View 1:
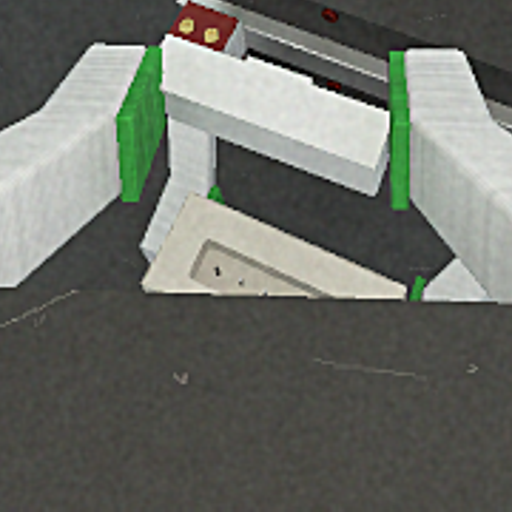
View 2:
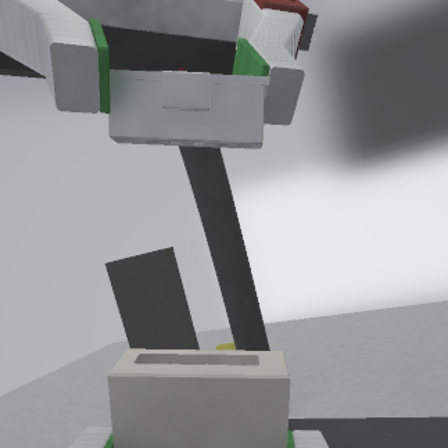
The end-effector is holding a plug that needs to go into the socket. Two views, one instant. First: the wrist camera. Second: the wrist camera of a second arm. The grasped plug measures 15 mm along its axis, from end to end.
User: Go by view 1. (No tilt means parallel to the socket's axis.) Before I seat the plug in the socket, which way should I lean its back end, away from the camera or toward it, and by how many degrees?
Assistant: Away from the camera, by 3.1 degrees.
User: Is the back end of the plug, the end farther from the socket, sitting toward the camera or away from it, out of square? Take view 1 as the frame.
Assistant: Toward the camera
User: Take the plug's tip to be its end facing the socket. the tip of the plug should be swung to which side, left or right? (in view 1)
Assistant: left
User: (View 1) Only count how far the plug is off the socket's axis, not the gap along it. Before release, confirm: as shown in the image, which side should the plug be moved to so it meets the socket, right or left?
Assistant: Left
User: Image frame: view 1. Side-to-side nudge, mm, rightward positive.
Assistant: -5.2 mm
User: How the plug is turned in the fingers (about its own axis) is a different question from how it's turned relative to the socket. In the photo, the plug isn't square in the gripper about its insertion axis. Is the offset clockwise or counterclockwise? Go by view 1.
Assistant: Clockwise
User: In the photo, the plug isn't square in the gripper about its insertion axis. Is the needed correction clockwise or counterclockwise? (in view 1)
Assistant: Counterclockwise
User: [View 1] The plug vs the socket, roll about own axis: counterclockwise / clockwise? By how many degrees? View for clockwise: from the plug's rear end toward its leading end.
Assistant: Counterclockwise, 1.1°
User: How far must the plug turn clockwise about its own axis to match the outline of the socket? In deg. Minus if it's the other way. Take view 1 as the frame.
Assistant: 1.1
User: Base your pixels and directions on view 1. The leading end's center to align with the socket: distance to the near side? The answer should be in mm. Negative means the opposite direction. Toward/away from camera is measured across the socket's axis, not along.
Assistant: 6.5
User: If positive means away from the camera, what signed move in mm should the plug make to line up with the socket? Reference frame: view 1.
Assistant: -6.5 mm
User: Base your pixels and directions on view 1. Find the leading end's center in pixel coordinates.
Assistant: (276, 133)
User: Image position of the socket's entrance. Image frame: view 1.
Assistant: (276, 294)
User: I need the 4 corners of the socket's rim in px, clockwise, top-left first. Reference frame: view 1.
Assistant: (206, 237), (369, 312), (353, 356), (186, 277)
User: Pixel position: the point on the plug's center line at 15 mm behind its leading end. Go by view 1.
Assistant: (264, 97)
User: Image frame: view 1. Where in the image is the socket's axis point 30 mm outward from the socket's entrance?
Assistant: (266, 246)
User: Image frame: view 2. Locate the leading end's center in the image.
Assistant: (187, 143)
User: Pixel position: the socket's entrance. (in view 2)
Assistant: (197, 359)
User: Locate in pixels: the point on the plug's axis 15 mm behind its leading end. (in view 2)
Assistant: (188, 80)
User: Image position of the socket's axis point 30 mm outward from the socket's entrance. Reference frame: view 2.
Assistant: (195, 266)
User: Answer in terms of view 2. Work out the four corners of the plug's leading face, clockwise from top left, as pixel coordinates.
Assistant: (107, 136), (263, 143), (261, 149), (116, 143)
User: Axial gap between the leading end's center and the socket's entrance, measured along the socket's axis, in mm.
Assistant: 63.5 mm
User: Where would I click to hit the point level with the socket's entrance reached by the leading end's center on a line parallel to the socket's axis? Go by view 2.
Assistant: (193, 369)
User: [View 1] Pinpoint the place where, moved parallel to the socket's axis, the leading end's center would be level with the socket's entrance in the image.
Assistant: (294, 258)
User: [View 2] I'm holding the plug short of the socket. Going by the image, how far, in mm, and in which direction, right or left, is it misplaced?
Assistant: 1.5 mm, left
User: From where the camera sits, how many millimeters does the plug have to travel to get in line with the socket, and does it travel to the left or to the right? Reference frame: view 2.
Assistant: 1.5 mm, to the right
